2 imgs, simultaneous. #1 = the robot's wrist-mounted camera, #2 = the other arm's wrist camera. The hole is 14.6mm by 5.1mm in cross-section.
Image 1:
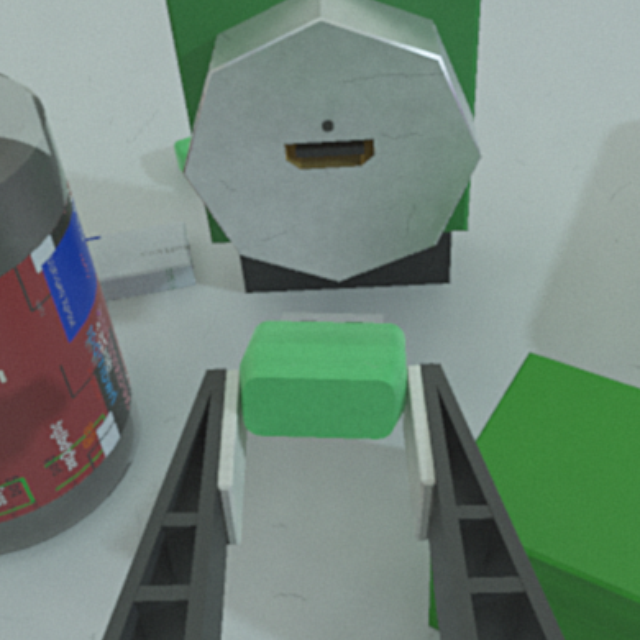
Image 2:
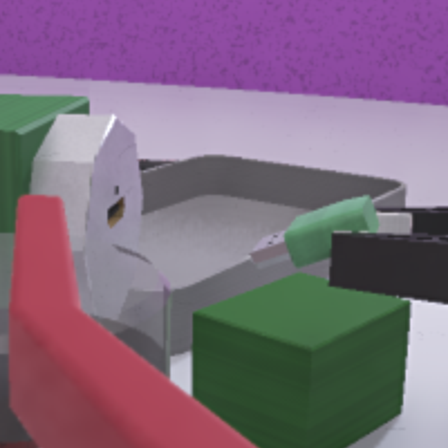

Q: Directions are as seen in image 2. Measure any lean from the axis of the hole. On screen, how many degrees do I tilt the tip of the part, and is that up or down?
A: 21°, up
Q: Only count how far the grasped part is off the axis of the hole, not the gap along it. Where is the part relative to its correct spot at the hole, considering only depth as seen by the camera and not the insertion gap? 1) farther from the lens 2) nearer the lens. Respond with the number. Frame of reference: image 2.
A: 1
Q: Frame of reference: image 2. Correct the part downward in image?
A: No
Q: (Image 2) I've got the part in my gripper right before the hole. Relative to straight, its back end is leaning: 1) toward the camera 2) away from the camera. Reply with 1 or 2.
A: 1
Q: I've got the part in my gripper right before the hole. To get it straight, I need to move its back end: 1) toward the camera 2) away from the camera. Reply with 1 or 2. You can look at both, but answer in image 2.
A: 2
